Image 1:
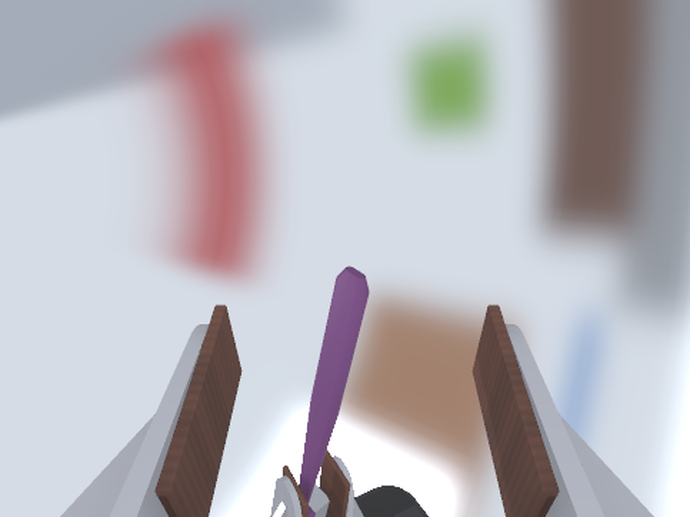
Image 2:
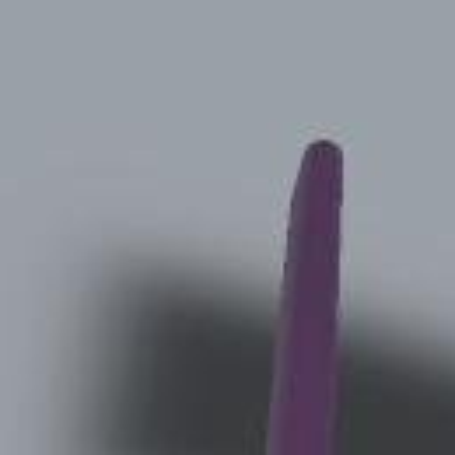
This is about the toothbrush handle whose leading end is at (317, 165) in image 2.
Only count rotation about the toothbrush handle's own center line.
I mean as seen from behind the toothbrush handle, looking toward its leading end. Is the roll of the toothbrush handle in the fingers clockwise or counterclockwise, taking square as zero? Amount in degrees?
Clockwise, 15.7°
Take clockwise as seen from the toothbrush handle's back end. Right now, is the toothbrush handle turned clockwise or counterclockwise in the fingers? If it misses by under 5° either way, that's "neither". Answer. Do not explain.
Clockwise
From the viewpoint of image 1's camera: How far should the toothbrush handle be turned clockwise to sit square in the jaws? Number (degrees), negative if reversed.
15.7
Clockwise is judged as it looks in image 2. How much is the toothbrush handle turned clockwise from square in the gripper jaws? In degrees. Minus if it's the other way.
15.7
